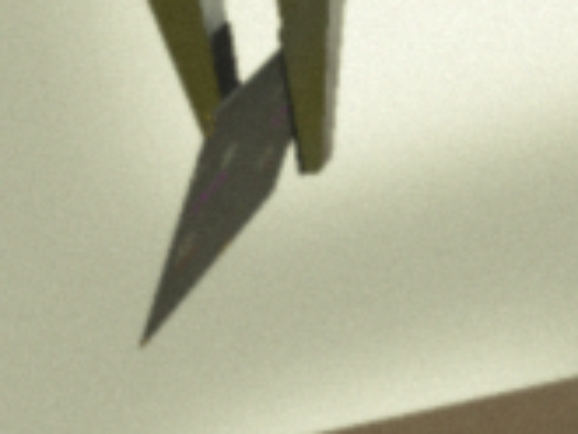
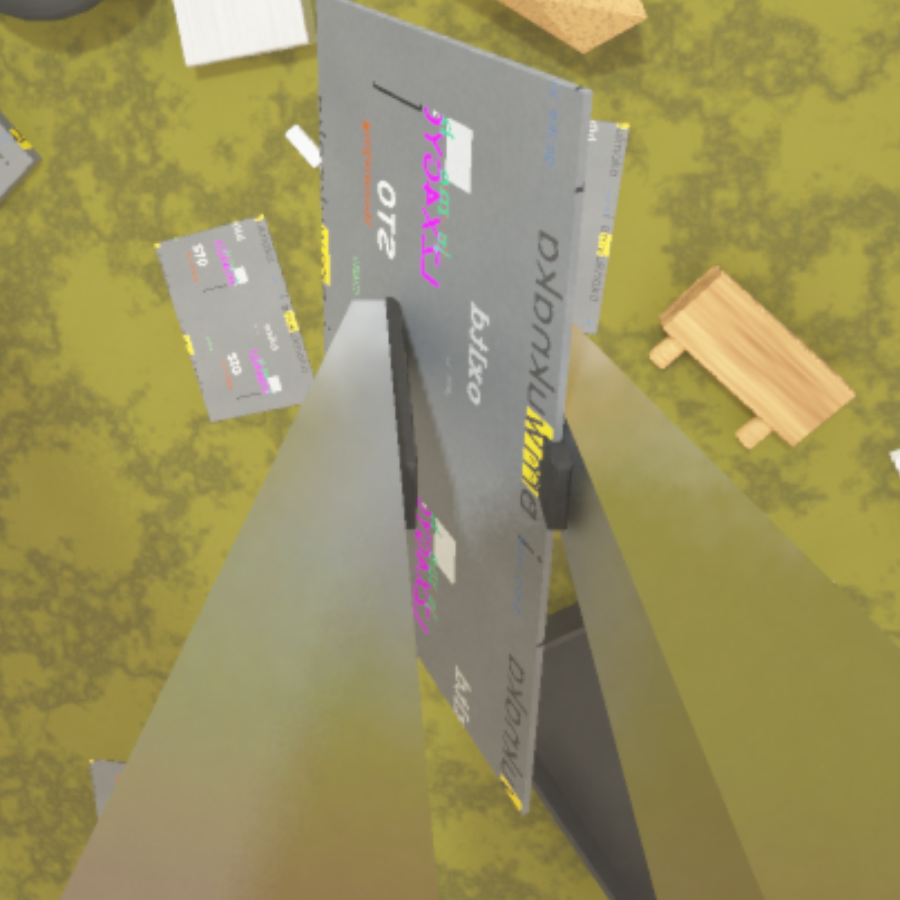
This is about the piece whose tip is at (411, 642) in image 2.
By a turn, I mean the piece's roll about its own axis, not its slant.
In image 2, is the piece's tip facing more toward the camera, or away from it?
away

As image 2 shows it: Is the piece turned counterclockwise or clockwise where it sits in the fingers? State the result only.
counterclockwise
